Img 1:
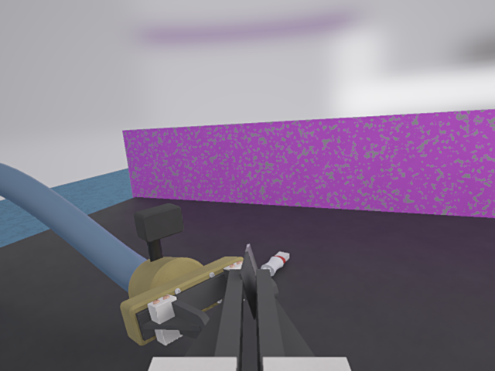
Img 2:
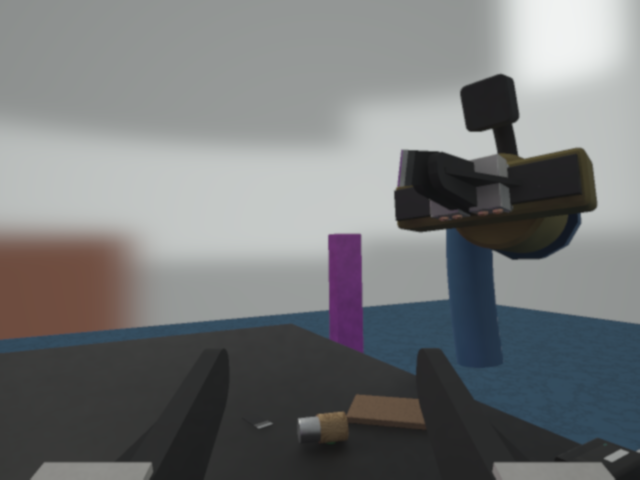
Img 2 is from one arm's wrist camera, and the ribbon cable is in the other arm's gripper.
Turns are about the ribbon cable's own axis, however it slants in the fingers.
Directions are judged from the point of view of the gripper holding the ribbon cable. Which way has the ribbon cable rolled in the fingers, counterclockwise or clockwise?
counterclockwise
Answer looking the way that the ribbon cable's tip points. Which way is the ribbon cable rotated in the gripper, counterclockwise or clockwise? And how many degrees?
18 deg counterclockwise
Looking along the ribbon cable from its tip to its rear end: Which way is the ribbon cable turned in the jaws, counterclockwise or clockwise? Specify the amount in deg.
18 deg clockwise
